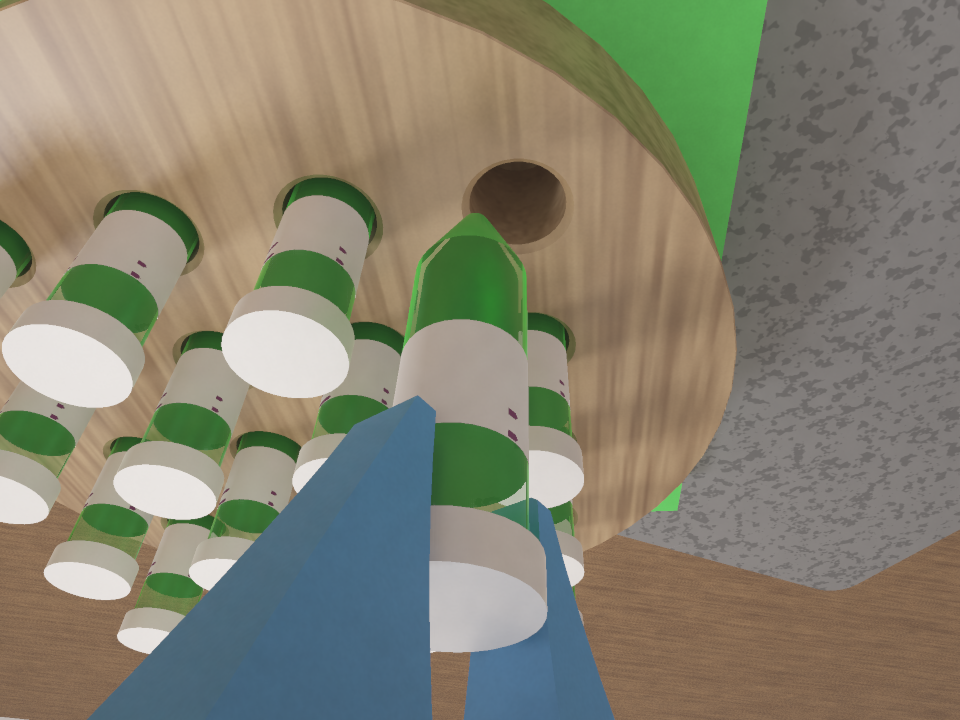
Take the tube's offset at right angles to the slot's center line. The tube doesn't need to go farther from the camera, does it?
Yes, it does.

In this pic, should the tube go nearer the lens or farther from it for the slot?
Farther

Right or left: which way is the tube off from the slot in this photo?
It's off to the left.

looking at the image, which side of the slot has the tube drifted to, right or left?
left
